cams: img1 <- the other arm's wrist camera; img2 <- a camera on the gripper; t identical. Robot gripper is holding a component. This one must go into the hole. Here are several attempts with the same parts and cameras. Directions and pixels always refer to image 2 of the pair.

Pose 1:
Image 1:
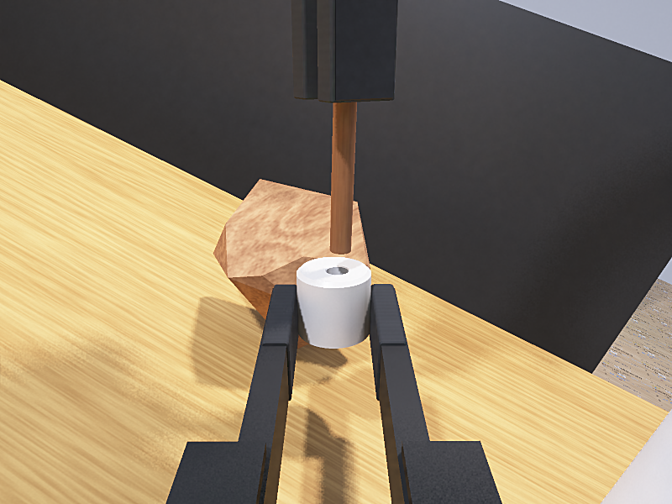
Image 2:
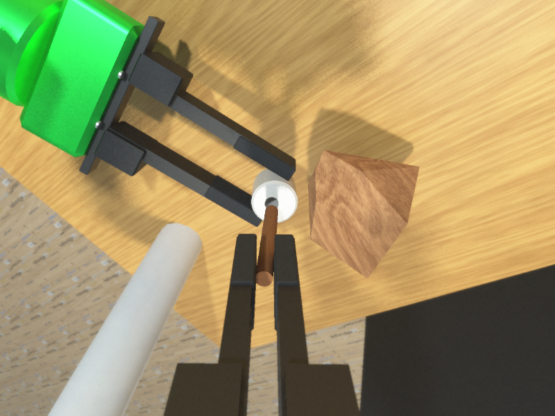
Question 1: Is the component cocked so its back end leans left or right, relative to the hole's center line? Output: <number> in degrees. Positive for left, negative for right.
3
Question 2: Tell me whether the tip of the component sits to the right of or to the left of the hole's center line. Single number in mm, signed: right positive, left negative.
-0.1
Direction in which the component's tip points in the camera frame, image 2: [0.04, -0.41, 0.91]

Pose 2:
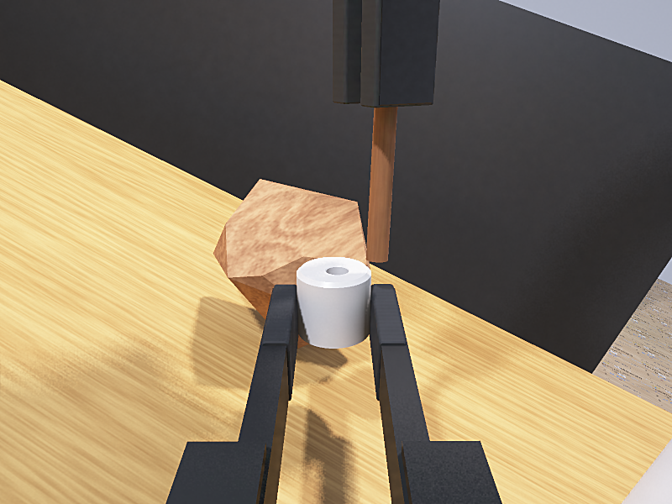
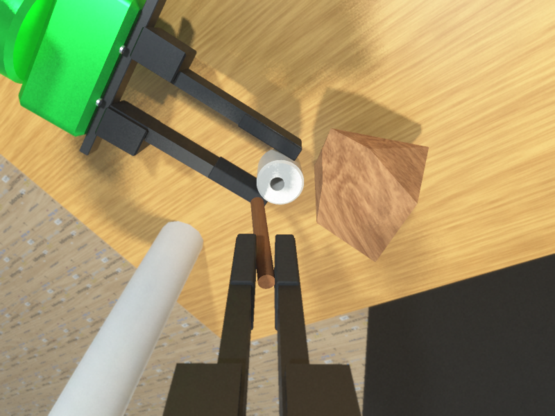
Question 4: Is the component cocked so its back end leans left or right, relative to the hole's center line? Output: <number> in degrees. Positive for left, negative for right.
-5
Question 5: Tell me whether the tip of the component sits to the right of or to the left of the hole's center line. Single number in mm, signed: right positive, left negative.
-11.9
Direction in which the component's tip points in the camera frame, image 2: [-0.10, -0.49, 0.86]

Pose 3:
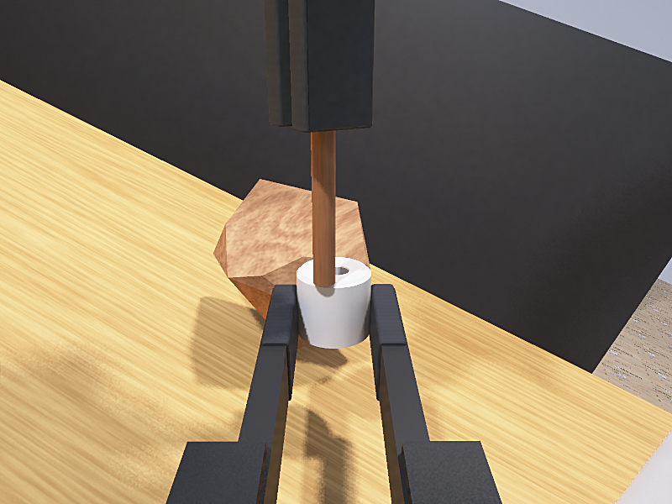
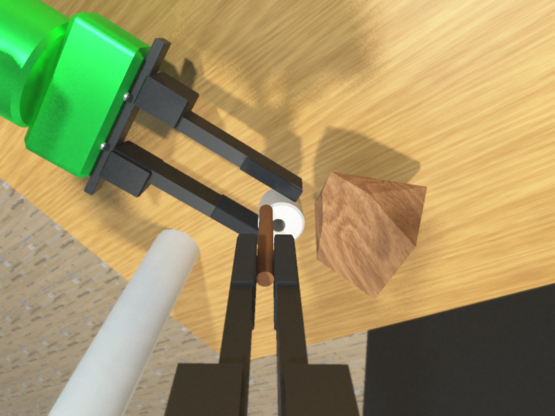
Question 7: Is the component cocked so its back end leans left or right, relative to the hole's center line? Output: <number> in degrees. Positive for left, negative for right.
0
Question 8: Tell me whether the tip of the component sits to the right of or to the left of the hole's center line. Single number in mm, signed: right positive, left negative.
-7.3
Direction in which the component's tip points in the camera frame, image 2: [-0.02, -0.41, 0.91]

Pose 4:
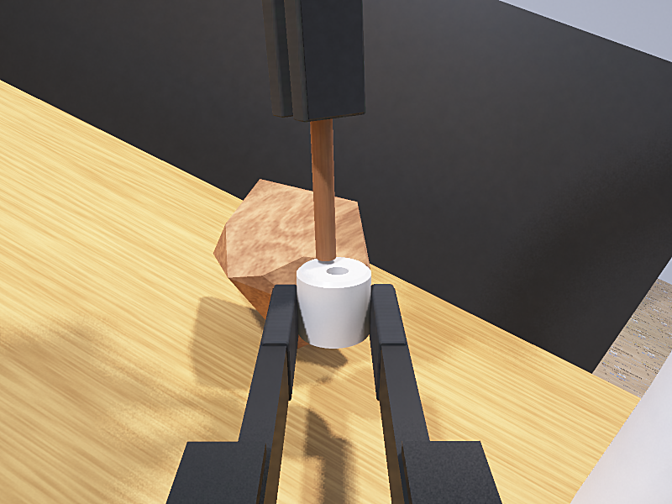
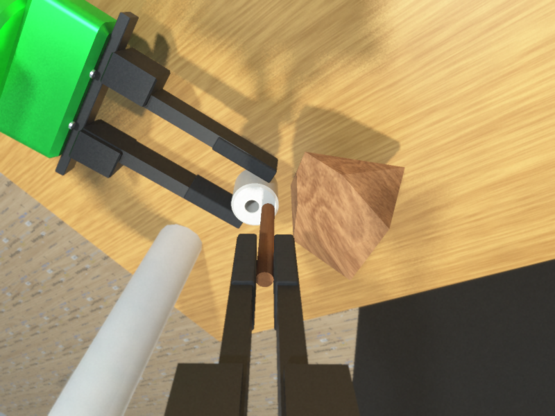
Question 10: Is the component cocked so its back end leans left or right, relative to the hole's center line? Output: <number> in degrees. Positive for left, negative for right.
1
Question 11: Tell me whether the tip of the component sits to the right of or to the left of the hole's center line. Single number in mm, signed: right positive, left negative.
9.7
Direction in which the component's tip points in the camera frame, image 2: [0.00, -0.43, 0.90]

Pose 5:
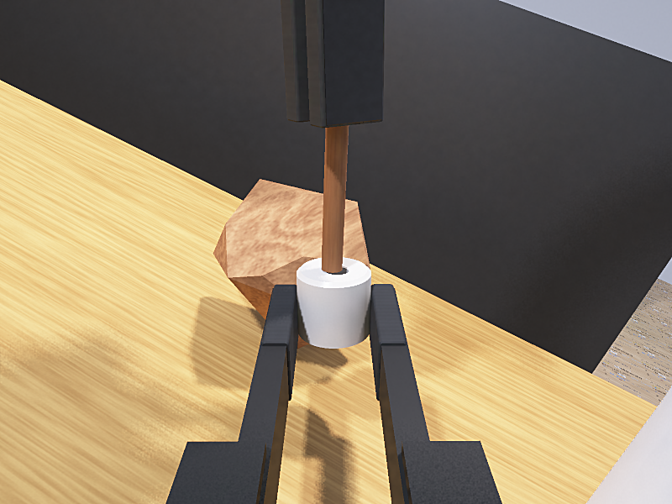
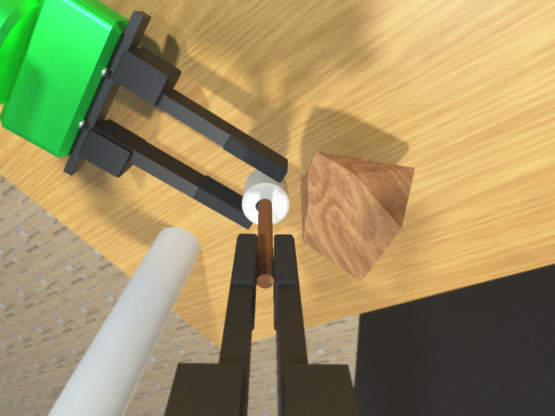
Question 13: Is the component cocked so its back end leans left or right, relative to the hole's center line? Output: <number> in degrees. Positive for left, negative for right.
0
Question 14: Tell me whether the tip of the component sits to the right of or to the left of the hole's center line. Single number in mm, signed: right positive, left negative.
1.5
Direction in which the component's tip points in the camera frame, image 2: [-0.02, -0.48, 0.88]
